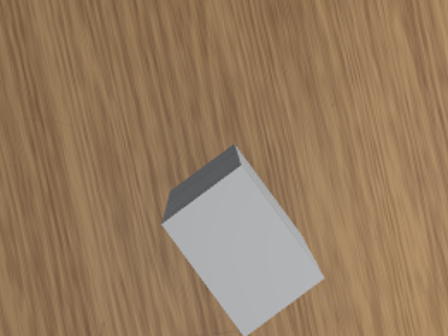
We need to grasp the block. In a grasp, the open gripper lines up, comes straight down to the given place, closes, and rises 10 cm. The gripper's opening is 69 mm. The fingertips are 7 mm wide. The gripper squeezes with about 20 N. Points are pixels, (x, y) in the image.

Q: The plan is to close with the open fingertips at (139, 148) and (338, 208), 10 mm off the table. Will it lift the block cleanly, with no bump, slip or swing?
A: No
